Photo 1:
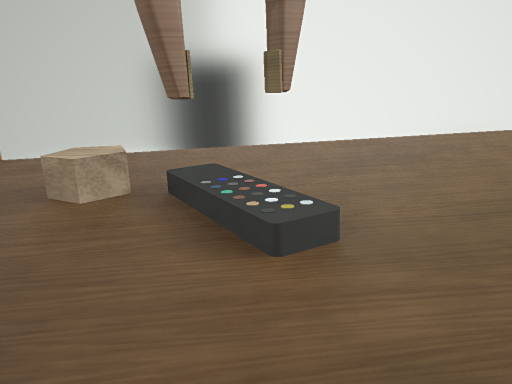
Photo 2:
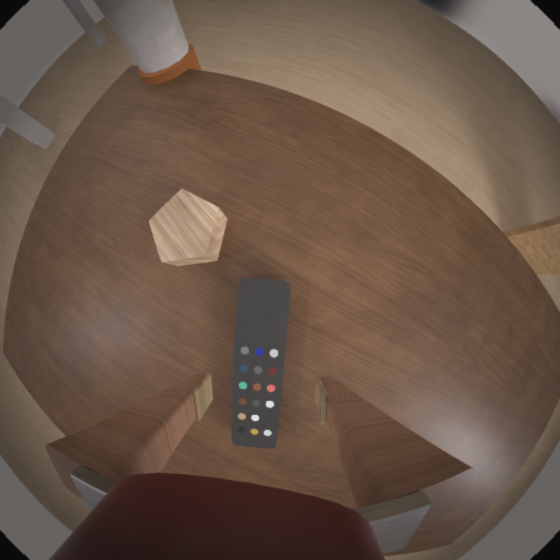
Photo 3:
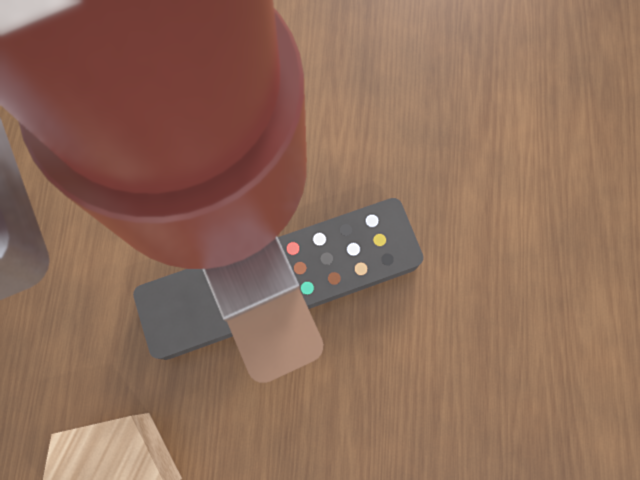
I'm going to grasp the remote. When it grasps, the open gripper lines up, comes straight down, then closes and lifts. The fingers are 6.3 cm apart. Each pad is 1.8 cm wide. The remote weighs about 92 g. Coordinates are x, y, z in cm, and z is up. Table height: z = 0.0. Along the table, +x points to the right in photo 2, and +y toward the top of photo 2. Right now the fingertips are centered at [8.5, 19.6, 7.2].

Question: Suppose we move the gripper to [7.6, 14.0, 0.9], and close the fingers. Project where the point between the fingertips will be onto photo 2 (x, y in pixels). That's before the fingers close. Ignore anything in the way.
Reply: [258, 414]

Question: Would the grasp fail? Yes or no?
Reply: No
